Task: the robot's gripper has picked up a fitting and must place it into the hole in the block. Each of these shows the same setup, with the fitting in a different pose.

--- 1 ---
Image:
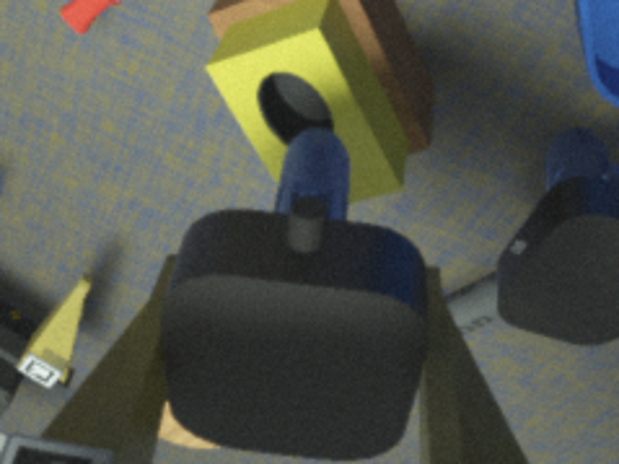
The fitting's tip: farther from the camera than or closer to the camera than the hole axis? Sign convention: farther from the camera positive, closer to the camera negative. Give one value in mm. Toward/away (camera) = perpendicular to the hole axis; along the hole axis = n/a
0.7
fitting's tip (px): [316, 168]
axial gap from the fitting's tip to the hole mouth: 17.5 mm

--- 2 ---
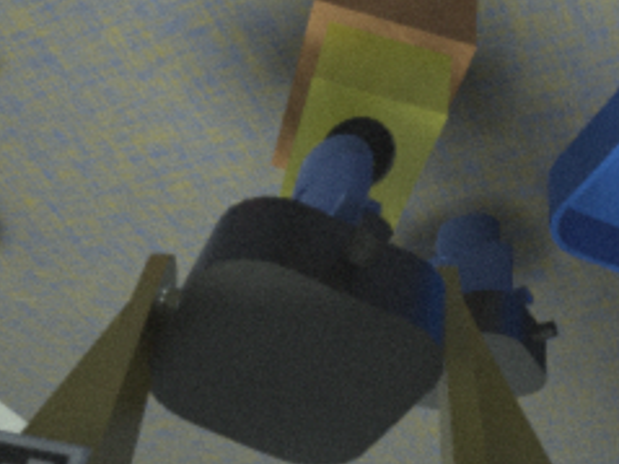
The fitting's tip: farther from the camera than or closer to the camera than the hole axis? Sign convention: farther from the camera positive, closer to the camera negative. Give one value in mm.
0.0
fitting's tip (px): [335, 172]
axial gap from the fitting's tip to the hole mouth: 7.0 mm

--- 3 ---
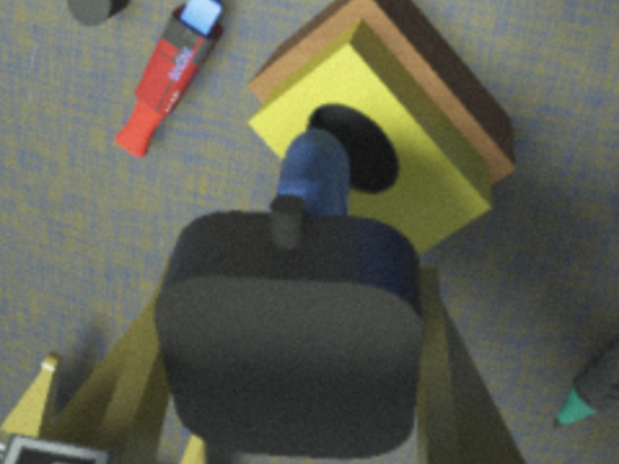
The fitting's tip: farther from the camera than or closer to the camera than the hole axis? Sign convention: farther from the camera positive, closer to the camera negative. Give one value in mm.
7.7
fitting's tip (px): [316, 170]
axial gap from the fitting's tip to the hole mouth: 2.1 mm
